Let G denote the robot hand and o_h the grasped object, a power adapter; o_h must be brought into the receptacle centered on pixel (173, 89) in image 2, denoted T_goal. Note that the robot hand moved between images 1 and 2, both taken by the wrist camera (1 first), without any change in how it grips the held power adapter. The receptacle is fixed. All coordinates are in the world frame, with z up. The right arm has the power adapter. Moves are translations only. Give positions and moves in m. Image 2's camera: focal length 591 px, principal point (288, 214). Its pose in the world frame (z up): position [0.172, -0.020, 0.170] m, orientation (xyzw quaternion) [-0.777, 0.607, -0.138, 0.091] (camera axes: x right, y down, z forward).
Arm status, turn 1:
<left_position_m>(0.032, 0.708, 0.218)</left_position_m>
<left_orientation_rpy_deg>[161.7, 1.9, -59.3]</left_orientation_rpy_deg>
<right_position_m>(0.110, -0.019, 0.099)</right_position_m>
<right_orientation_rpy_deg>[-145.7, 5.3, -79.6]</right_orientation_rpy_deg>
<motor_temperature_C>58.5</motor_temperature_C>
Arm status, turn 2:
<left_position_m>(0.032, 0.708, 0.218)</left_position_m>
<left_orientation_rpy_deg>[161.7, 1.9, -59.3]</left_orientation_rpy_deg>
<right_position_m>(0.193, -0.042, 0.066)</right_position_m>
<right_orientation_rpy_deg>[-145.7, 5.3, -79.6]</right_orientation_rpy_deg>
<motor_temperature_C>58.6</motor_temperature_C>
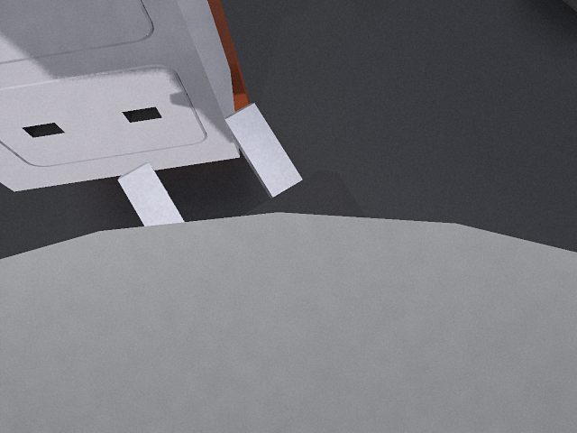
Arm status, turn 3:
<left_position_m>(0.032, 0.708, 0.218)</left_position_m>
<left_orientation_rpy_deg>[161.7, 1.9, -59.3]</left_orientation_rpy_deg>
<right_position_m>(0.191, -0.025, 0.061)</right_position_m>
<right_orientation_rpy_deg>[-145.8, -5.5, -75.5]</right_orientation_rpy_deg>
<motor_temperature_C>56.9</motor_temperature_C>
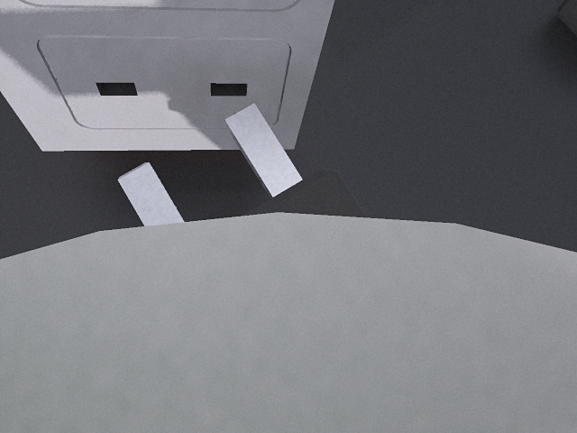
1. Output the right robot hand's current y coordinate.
-0.025
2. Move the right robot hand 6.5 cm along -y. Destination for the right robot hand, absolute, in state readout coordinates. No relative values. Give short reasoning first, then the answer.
Now at (0.191, -0.025, 0.061)
Move by (0.000, -0.065, 0.000)
x: 0.191 + 0.000 = 0.191
y: -0.025 - 0.065 = -0.090
z: 0.061 + 0.000 = 0.061
Answer: (0.191, -0.090, 0.061)
